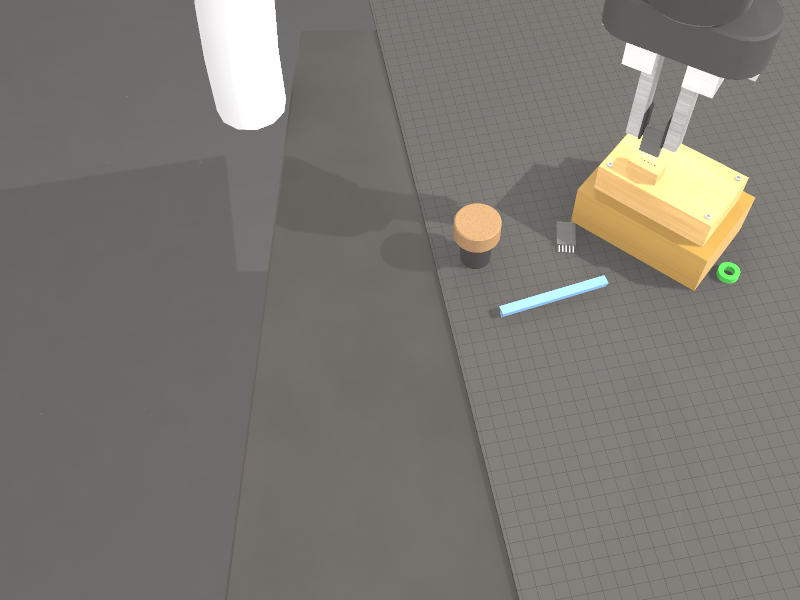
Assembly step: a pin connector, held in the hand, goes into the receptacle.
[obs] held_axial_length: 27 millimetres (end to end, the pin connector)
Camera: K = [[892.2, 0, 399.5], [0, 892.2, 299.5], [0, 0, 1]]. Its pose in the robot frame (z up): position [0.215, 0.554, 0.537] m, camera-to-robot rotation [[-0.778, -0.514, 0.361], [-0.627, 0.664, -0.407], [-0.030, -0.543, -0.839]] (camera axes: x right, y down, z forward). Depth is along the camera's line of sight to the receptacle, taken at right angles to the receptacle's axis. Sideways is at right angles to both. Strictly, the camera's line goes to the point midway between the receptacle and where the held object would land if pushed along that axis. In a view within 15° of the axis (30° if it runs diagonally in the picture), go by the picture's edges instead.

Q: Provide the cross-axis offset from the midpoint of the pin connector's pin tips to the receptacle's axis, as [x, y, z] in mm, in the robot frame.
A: [1.3, -7.1, 0.0]

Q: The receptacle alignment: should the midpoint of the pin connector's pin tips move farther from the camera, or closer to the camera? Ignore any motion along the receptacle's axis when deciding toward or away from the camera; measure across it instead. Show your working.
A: Tip at [647, 158], receptacle at [647, 162]
Gap along the axis ≈ 11.2 mm
Pushed straight in, it lands at [644, 169]
Its miss has a component of 7.9 px closer to the camera
Scale that way ≈ 1.1 px/mm
Offset = 7.9 / 1.1 = 7.2 mm
Answer: Farther

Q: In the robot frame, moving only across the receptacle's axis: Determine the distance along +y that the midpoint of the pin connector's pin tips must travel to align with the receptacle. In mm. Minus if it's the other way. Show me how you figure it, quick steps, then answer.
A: Move right ≈ 1.0 mm, along [-0.95, -0.31, 0.00]
Move farther from the camera ≈ 7.2 mm, along [0.31, -0.95, 0.00]
y: 1.0 × -0.31 + 7.2 × -0.95 = -7.2 mm
Answer: -7.2

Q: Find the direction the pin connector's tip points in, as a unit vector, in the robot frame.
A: [0.00, 0.00, -1.00]

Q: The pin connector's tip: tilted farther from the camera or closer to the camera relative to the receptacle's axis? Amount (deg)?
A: 0°

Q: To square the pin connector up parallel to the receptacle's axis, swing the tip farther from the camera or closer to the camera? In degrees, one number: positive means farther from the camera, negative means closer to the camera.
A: 0

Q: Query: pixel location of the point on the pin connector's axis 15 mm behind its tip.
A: [652, 142]

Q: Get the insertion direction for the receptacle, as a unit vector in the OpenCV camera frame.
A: [0.03, 0.54, 0.84]

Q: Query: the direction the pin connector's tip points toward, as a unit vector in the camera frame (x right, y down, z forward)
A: [0.03, 0.54, 0.84]

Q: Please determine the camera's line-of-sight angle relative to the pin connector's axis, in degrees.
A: 43

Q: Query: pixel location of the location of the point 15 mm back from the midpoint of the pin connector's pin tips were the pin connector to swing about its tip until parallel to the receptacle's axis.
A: [652, 142]

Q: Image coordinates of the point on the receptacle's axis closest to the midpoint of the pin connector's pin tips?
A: [651, 150]
